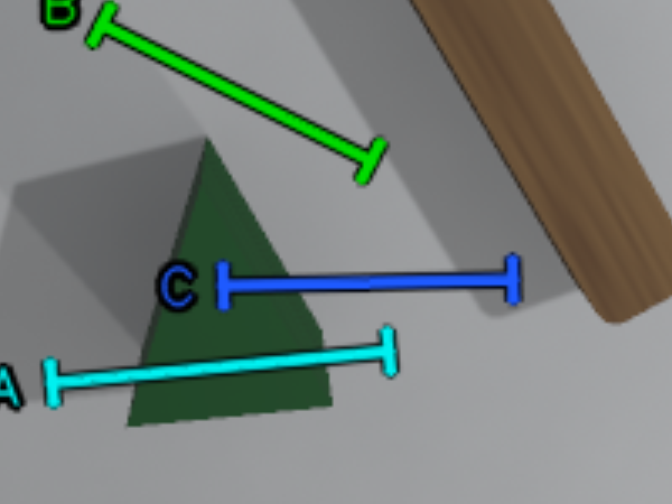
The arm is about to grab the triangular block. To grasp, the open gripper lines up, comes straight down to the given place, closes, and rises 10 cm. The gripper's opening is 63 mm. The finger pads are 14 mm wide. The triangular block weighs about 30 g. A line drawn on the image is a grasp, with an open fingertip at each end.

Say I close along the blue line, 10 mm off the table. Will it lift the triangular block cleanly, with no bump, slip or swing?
No
